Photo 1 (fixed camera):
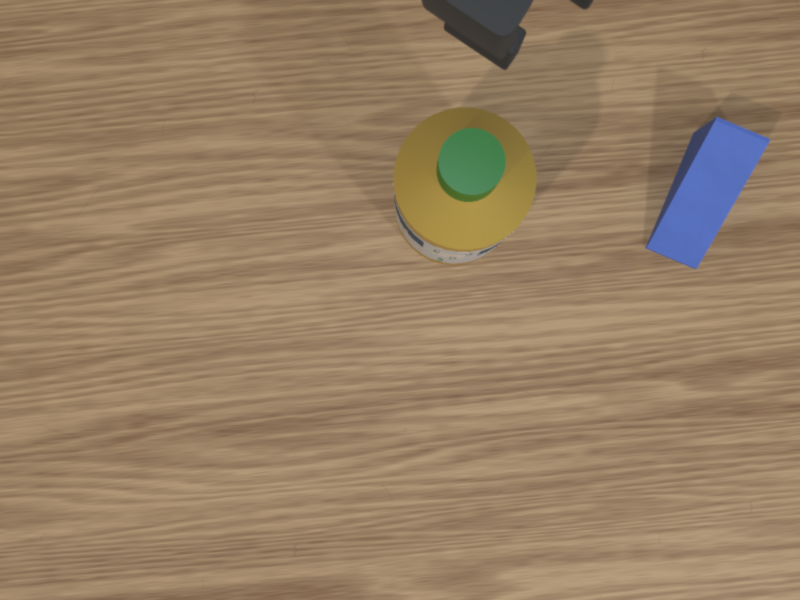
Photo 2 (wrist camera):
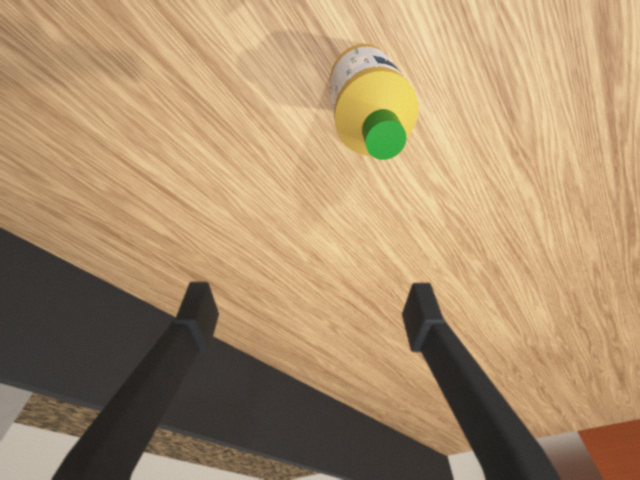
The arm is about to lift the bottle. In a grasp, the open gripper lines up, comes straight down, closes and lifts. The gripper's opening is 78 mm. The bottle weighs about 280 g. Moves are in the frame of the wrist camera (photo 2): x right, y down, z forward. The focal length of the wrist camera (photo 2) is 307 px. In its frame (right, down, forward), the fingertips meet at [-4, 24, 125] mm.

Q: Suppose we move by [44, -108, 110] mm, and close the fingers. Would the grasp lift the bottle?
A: Yes.

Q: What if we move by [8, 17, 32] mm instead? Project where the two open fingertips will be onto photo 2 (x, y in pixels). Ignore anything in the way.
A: [251, 319] and [403, 319]

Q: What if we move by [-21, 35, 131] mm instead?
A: [243, 310] and [337, 310]

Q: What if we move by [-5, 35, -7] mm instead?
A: [196, 394] and [399, 393]

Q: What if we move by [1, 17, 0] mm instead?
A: [218, 339] and [409, 339]
